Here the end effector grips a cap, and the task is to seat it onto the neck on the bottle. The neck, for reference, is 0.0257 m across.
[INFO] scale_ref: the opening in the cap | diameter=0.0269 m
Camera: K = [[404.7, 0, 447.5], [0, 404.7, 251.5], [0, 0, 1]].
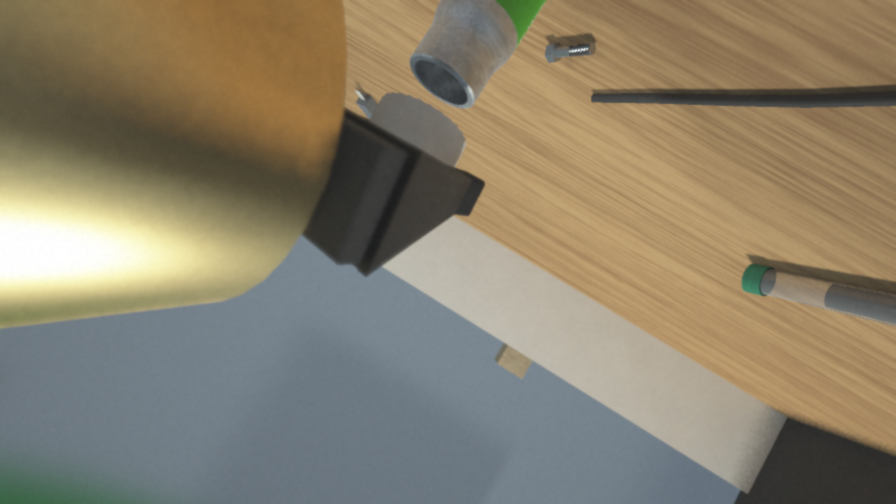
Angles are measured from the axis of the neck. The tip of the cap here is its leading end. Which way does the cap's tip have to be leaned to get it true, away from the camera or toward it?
Toward
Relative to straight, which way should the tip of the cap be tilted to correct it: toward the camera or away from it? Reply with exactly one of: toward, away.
toward
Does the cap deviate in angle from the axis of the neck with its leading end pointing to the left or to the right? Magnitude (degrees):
left, 4 degrees
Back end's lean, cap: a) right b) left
a
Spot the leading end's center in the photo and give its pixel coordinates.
(423, 123)
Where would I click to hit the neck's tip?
(441, 83)
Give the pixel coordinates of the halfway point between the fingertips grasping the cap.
(421, 167)
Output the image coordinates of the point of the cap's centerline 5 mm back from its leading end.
(417, 136)
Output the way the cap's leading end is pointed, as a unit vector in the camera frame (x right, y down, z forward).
[0.45, -0.89, 0.13]
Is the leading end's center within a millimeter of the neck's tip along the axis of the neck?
no
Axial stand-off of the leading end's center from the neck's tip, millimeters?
14.9 mm
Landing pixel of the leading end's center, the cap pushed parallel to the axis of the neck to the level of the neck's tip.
(447, 87)
